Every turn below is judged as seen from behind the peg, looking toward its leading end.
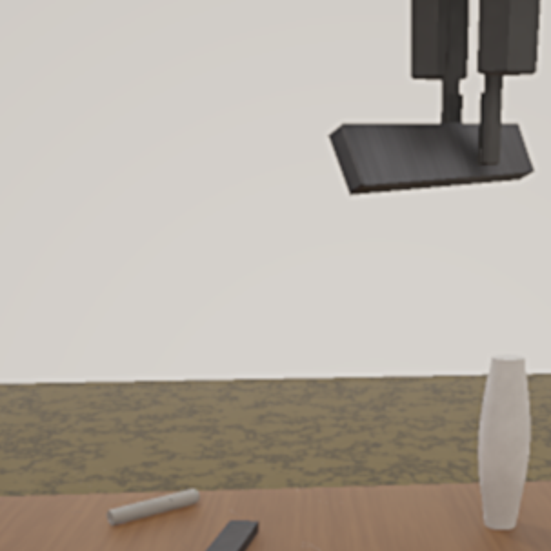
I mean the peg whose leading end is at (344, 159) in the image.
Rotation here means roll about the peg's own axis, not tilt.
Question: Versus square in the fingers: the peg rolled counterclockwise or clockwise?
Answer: clockwise
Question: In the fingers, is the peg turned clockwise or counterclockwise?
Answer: clockwise
